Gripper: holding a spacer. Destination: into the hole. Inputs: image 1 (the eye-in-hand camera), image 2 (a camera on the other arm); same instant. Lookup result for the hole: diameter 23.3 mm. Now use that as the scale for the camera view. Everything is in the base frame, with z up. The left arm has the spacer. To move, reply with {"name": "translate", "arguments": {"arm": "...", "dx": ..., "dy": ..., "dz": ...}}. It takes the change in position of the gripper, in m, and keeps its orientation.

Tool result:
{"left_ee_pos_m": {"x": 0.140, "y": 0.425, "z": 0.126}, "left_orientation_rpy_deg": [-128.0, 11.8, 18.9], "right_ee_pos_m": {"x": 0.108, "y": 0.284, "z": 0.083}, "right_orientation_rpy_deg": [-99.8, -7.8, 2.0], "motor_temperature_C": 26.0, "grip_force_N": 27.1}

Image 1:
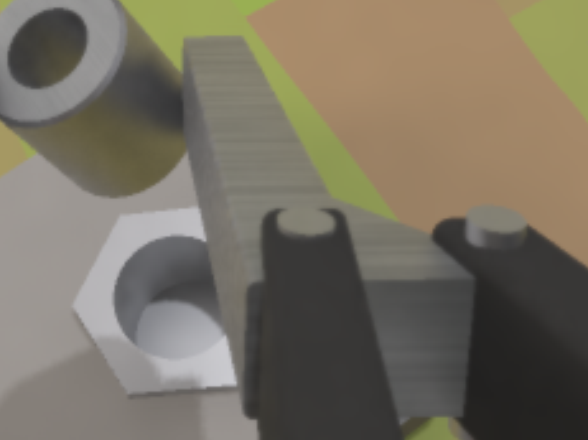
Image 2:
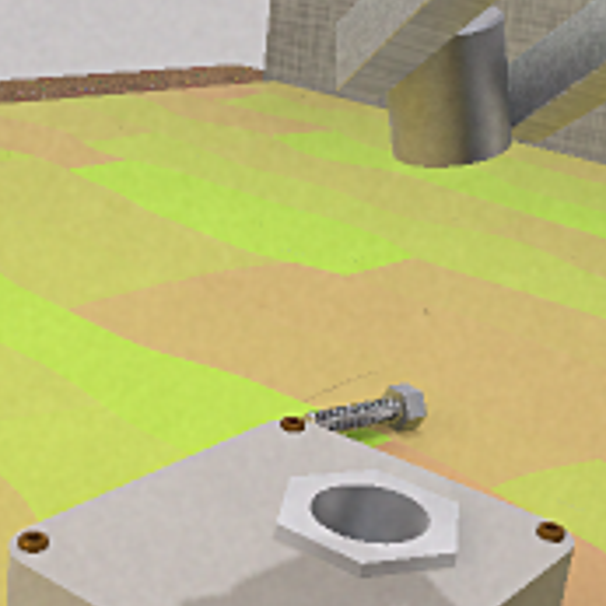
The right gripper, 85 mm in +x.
{"name": "translate", "arguments": {"arm": "right", "dx": 0.085, "dy": 0.000, "dz": 0.000}}
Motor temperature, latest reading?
26.0 C
